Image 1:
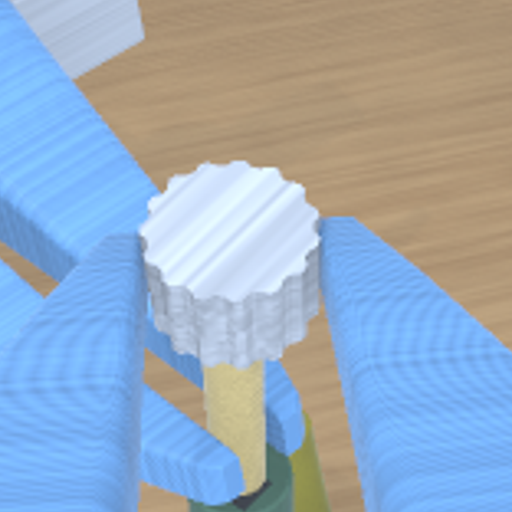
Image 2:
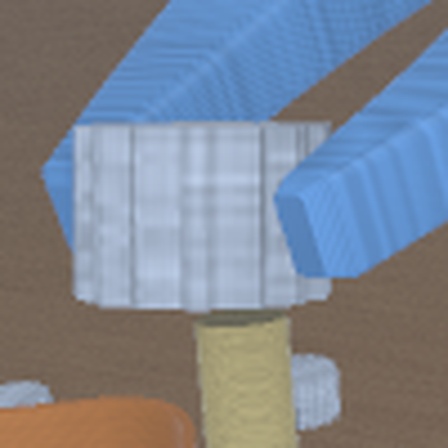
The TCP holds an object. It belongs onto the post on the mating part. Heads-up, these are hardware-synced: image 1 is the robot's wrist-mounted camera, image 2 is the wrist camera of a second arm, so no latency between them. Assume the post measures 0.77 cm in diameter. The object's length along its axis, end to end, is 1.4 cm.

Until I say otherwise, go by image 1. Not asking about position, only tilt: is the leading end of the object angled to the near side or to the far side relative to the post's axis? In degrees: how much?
6° to the far side
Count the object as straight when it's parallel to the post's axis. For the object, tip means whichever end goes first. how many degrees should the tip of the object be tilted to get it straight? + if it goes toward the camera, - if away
+6°
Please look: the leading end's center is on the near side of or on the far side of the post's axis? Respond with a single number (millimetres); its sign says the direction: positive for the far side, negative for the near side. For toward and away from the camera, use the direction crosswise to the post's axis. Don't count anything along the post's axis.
4
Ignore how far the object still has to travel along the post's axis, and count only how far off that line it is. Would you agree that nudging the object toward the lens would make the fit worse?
No
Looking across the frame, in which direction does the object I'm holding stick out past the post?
To the right.
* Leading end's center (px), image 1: (234, 297)
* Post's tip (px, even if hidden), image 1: (231, 335)
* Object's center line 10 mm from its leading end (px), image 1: (231, 247)
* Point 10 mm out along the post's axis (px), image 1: (228, 280)
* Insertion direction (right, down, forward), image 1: [0.00, 0.73, 0.68]
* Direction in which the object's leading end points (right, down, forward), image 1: [0.01, 0.66, 0.75]
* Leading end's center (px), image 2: (202, 294)
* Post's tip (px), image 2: (240, 317)
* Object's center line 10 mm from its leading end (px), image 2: (201, 170)
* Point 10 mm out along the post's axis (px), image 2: (230, 196)
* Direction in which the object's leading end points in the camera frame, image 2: [0.00, 0.98, 0.18]
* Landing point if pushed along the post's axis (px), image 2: (204, 326)
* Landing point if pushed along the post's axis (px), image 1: (235, 311)
